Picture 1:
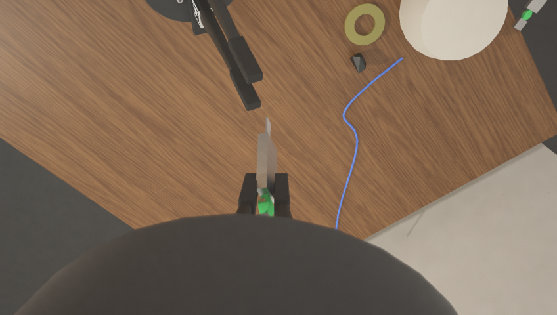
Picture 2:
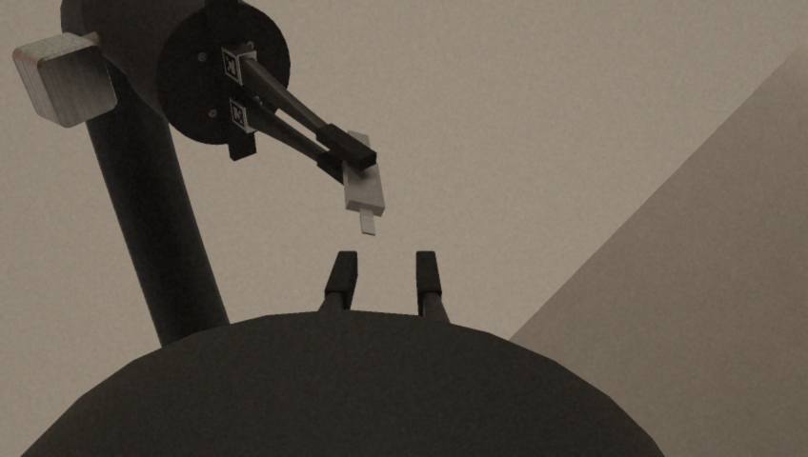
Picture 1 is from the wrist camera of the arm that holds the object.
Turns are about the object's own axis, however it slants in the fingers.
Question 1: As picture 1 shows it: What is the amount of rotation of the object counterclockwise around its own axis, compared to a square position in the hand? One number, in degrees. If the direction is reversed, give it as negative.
16
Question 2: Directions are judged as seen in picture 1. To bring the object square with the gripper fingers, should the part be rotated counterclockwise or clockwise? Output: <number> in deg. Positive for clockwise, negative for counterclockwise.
16
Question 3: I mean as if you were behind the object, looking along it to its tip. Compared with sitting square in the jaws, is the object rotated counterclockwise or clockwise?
counterclockwise
